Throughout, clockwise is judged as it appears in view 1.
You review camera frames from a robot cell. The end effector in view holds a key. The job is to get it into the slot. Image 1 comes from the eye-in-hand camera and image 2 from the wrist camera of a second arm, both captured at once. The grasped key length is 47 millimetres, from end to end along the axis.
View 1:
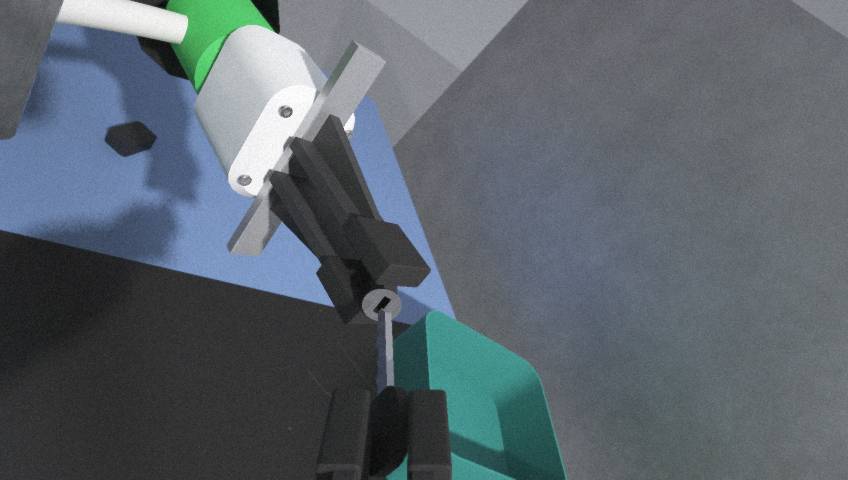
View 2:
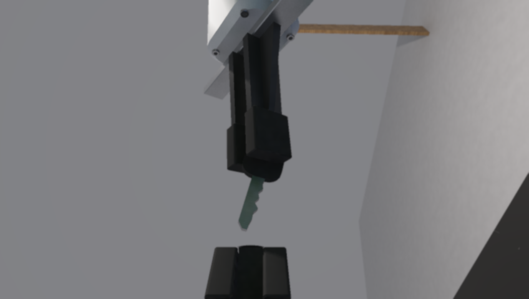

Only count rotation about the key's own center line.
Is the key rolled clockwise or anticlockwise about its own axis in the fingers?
clockwise
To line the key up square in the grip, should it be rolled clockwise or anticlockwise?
anticlockwise
